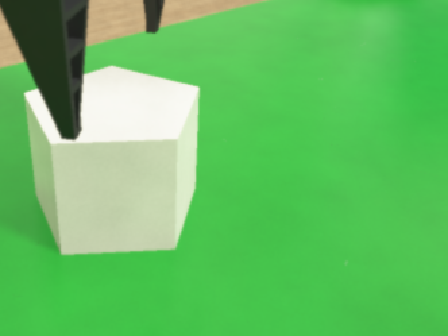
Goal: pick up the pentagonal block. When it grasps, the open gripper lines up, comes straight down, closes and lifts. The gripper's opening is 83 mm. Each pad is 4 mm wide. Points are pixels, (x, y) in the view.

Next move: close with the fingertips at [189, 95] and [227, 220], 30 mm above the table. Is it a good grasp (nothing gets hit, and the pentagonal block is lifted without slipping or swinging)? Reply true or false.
false
